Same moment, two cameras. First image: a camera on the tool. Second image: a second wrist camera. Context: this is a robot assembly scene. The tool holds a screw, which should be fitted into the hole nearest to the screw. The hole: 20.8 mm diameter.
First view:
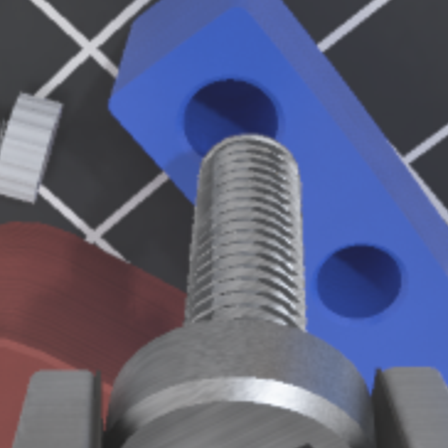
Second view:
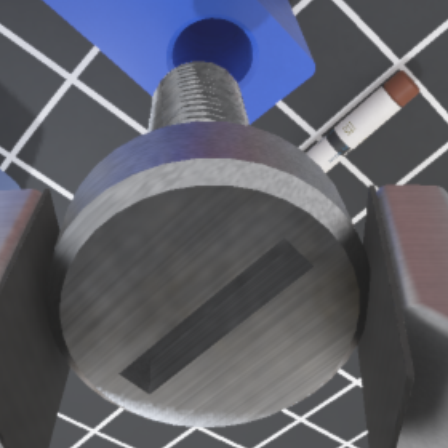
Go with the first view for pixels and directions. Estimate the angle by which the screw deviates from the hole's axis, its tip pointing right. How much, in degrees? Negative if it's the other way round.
2
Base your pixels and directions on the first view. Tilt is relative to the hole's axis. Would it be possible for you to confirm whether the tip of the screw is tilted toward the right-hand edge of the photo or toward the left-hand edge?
It is tilted toward the right-hand edge.
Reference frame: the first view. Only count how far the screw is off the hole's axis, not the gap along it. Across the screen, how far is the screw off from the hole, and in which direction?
3.6 mm to the right
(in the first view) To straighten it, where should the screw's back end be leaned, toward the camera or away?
It should be leaned toward the camera.
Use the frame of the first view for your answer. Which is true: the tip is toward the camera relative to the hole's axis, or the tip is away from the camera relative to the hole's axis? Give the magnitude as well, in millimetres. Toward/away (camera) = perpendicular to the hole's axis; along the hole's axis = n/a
Toward, 0.1 mm
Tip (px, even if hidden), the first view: (250, 175)
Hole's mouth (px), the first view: (230, 126)
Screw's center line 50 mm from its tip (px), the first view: (244, 346)
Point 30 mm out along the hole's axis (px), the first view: (231, 184)
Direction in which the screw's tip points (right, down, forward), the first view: [0.10, -0.73, 0.68]
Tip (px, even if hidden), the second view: (197, 102)
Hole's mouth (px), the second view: (212, 57)
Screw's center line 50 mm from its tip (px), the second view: (203, 204)
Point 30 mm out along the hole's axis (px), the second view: (214, 107)
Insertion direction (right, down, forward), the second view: [-0.10, -0.68, 0.73]
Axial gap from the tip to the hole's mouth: 26.2 mm
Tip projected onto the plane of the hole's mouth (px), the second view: (198, 59)
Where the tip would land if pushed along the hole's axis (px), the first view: (247, 125)
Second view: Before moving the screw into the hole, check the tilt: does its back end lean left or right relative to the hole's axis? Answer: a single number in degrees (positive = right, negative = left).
1
